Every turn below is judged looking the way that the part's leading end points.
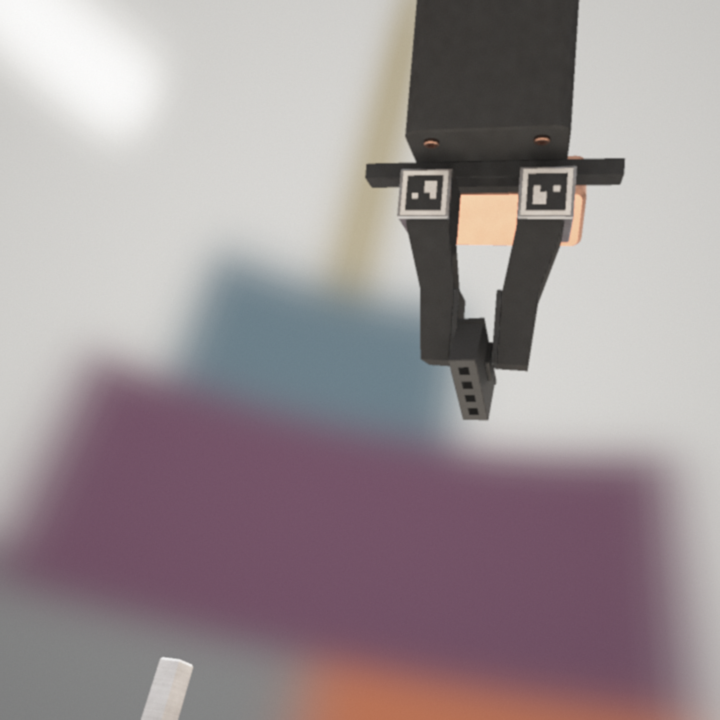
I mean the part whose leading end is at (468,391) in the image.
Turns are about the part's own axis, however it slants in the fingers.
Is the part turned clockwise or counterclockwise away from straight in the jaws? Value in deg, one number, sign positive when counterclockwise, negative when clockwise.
-8
